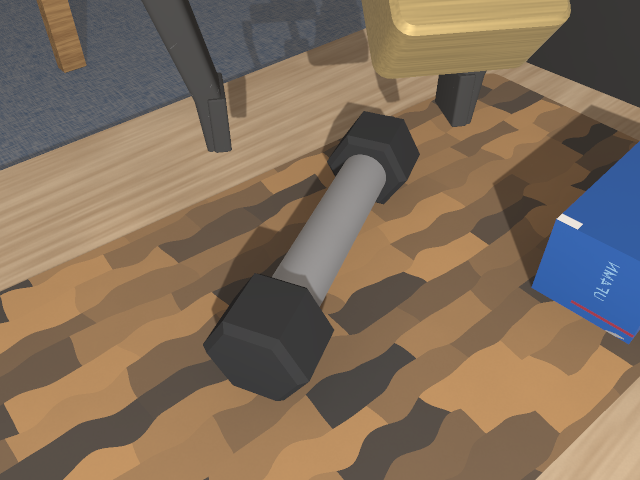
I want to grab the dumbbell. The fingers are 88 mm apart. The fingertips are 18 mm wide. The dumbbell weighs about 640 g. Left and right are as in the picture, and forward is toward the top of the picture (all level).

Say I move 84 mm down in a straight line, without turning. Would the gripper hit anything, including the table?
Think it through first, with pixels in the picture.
Path of the gripper's tip: (339, 125) to (335, 270)
Height above the table: 78 mm to -7 mm
After 78 mm, a finger hits the table at (235, 290).
Answer: Yes.
